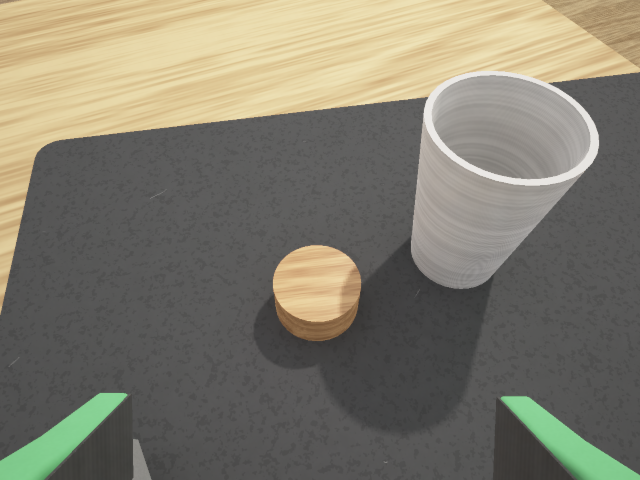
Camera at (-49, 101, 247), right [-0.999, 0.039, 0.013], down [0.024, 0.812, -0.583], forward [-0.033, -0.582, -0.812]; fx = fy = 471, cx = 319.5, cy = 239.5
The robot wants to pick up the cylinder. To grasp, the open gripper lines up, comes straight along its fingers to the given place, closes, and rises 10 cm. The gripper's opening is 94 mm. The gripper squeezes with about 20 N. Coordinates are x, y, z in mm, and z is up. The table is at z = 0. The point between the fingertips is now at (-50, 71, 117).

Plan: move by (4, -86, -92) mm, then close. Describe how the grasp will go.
It slips out as the fingers close.

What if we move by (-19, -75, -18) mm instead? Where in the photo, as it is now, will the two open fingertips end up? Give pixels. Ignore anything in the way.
(234, 239) and (478, 242)

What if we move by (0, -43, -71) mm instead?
(202, 372) and (418, 373)

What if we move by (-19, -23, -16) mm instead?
(222, 369) and (518, 372)

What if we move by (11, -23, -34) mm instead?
(143, 390) and (414, 392)
